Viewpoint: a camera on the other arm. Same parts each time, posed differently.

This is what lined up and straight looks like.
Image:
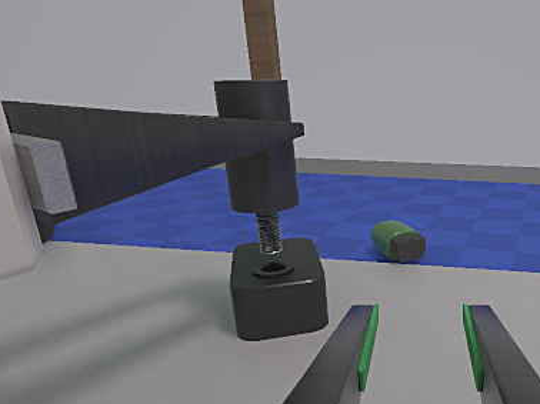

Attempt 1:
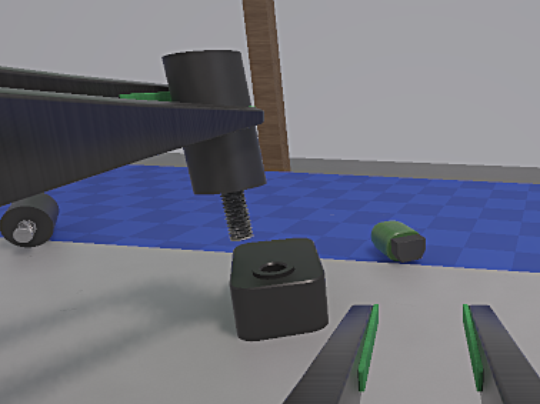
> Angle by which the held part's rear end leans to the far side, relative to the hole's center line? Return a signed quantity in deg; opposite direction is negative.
5
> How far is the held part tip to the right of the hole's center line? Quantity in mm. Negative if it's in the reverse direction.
-11.4
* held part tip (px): (241, 238)
